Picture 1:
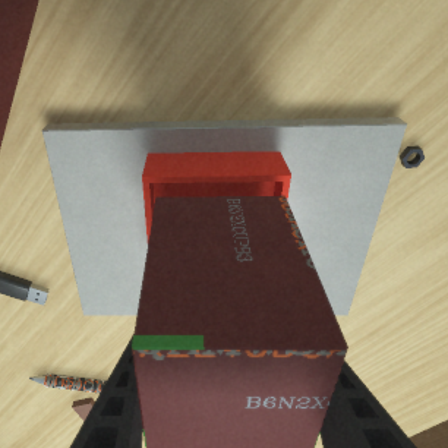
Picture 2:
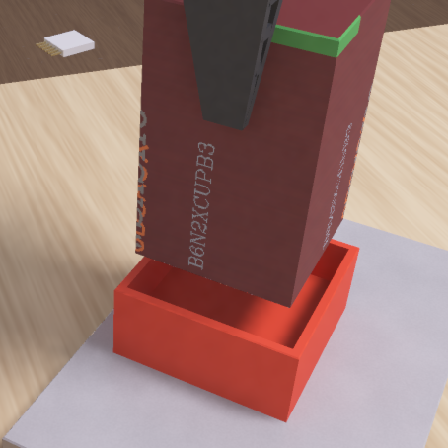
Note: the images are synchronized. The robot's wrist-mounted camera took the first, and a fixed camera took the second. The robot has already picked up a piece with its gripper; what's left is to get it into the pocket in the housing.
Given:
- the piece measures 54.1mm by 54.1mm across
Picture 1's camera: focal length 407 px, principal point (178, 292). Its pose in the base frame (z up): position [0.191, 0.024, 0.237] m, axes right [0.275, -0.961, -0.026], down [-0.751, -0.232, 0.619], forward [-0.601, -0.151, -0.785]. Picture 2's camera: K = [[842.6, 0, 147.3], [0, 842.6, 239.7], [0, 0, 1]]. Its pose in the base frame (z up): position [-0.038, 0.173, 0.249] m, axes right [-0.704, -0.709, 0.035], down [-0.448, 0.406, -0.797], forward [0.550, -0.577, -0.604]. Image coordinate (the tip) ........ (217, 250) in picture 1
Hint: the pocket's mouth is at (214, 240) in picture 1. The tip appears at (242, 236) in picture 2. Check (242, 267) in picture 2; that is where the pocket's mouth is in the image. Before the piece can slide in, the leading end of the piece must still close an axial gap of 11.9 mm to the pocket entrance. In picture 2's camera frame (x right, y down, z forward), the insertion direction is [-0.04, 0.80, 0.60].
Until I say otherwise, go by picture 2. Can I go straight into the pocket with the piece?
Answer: Yes. It's lined up and straight, so guide it straight in.
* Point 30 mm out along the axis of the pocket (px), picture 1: (217, 276)
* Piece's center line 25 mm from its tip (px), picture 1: (220, 283)
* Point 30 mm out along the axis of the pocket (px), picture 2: (251, 196)
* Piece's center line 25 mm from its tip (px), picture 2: (250, 175)
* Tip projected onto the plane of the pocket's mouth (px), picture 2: (239, 264)
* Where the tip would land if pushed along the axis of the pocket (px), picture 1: (216, 237)
